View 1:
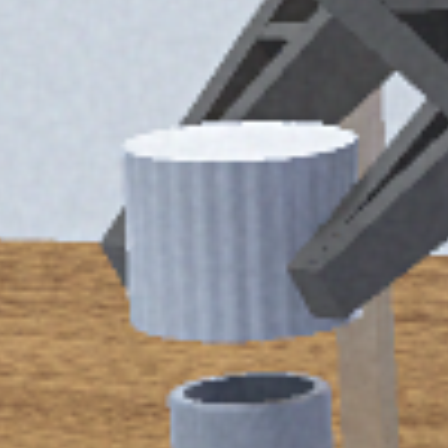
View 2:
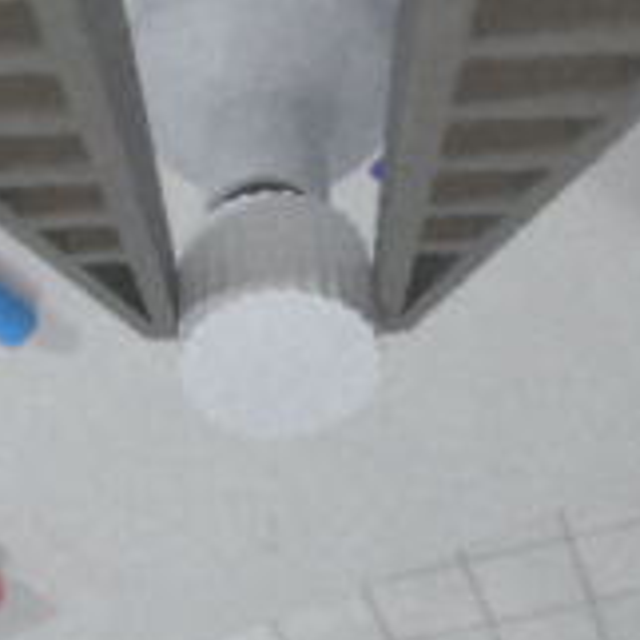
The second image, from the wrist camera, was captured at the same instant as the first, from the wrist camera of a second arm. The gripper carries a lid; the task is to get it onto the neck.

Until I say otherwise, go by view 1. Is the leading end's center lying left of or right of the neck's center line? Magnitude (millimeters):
0 mm

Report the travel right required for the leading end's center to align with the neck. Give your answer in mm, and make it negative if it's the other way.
0
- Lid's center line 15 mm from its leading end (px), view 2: [281, 362]
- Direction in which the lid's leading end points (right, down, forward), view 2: [-0.03, -0.66, 0.75]

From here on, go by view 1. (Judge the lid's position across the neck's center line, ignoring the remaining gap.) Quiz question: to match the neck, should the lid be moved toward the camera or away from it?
Away from it
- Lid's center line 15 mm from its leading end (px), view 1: [240, 148]
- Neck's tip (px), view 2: [266, 223]
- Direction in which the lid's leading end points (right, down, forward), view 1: [0.02, 0.98, 0.18]
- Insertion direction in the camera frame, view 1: [0.03, 0.99, 0.14]
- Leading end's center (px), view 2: [273, 266]
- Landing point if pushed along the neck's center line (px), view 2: [273, 226]
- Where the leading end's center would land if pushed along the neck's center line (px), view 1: [251, 390]
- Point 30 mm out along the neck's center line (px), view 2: [269, 415]
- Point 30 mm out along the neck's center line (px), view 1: [231, 54]
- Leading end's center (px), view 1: [247, 314]
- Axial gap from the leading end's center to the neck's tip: 7 mm
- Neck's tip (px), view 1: [249, 388]
